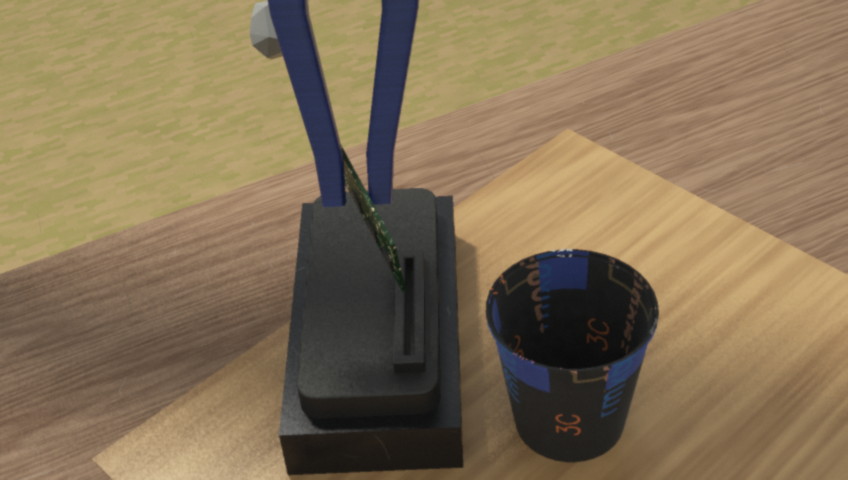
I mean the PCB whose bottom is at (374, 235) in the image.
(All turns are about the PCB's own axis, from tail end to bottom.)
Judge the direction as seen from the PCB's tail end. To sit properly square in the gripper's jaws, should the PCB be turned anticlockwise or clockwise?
clockwise
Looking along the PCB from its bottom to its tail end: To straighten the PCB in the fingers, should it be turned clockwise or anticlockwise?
anticlockwise
